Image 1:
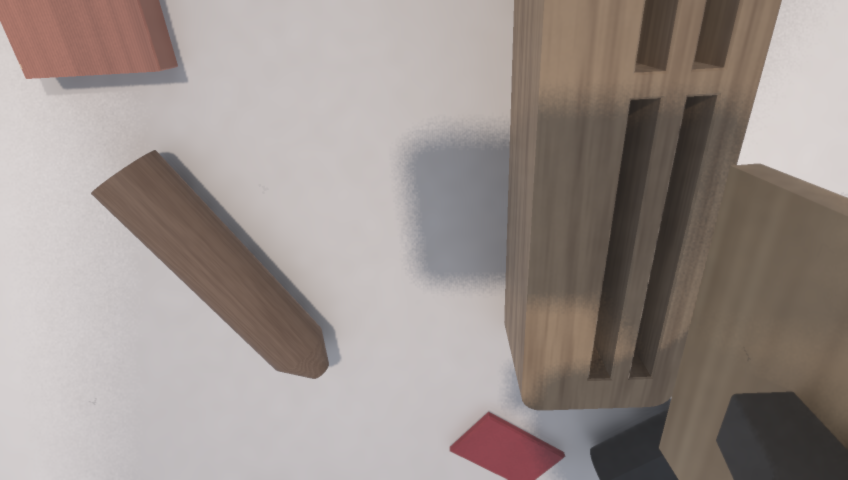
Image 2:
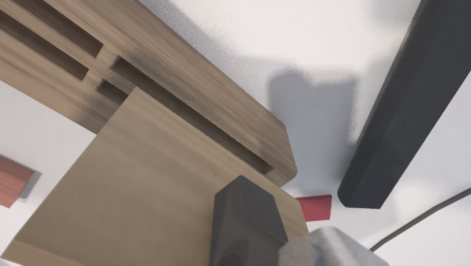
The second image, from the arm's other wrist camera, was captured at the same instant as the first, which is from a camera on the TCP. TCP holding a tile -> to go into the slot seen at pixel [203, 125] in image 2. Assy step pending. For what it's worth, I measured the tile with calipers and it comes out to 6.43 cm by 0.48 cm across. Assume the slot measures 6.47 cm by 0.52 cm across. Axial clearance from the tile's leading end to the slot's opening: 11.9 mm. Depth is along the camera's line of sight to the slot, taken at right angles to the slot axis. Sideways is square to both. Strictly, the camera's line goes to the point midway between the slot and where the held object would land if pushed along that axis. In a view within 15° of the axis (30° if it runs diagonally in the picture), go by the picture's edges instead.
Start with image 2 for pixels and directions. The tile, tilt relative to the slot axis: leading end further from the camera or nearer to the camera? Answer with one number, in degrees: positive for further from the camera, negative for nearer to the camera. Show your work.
Leading end at [225, 157]
10 mm back along its center line: [225, 179]
If it were straight, that would be at [224, 181]
The difference has a component of 1.9 px nearer to the camera
At about 2.55 px/mm, that's 1.9 / 2.55 = 0.7 mm
Its tail end leans asin(0.7 / 10) = 4° that way, so its leading end points further from the camera
Answer: 4
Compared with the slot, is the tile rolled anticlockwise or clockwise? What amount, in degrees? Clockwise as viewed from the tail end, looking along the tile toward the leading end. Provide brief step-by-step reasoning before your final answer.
Across its leading end, its midline runs from [131, 92] to [293, 204]
Matched to the slot, that would run from [131, 92] to [293, 204]
So it's rolled about 0°
Answer: 0°
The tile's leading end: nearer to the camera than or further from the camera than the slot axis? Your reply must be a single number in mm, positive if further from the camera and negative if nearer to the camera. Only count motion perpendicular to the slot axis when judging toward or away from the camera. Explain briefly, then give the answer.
Image 2: leading end at [225, 157], slot at [203, 125]
Image 1: leading end at [700, 328], slot at [666, 260]
Let g be the gap along the axis, d the offset away from image 2's camera, and s the offset to the right in image 2
s ≈ 8.2 mm
In image 2 it looks 8.4 mm out along the axis: 0.57 g + 0.82 d - 0.07 s = 8.4
In image 1 it looks 13.5 mm out along the axis: 0.64 g - 0.12 d + 0.76 s = 13.5
Solving: g = 11.9 mm, d = 2.7 mm
Answer: 2.7
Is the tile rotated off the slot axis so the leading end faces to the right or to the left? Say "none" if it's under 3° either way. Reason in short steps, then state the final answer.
Leading end at [225, 157]
10 mm back along its center line: [225, 179]
If it were straight, that would be at [224, 181]
The difference has a component of 1.0 px to the right
At about 3.62 px/mm, that's 1.0 / 3.62 = 0.3 mm
Its tail end leans asin(0.3 / 10) = 2° that way, so its leading end points to the left
Answer: none
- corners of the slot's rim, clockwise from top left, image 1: [687, 97], [718, 95], [651, 377], [629, 378]
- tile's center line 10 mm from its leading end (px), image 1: [736, 364]
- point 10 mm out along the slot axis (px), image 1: [691, 287]
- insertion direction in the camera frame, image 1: [0.01, -0.47, 0.88]
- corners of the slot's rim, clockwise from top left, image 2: [118, 55], [274, 168], [264, 175], [109, 68]
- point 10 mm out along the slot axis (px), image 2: [199, 143]
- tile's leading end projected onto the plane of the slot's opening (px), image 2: [226, 134]
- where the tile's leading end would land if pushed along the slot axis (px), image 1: [670, 293]
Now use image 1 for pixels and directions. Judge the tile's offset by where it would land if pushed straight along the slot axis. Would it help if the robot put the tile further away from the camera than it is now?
No
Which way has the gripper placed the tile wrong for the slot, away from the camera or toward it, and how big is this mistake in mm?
Away from the camera, 7.8 mm.
